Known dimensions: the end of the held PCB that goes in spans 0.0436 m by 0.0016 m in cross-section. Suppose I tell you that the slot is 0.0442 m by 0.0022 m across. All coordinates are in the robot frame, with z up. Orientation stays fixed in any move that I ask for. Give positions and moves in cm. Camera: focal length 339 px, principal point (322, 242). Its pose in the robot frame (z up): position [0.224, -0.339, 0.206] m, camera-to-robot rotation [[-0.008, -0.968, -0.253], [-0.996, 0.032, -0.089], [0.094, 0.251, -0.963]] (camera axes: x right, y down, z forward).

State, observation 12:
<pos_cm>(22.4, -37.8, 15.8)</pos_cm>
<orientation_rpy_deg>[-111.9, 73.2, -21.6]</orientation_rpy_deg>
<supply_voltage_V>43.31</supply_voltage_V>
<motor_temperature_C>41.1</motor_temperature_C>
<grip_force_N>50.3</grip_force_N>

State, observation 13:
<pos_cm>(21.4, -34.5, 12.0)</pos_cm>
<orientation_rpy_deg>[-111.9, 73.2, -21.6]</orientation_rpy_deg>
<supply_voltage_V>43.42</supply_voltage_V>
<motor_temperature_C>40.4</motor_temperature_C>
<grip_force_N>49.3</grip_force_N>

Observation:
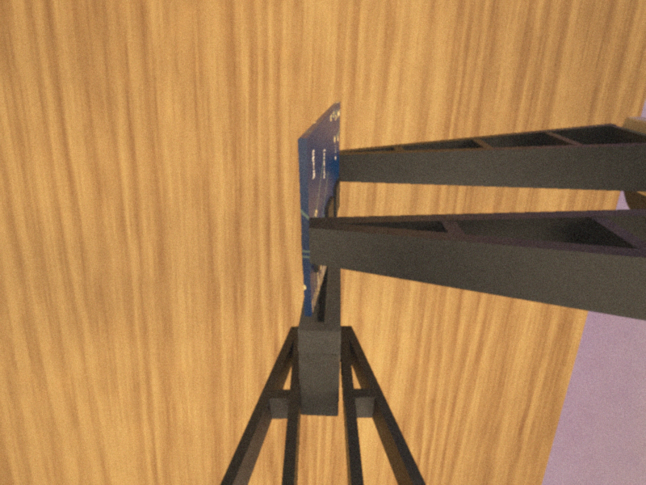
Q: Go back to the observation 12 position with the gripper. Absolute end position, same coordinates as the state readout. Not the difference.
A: (22.4, -37.8, 15.8)
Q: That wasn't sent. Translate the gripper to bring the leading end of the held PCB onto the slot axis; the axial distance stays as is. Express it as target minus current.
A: (0.1, -0.1, -1.1)
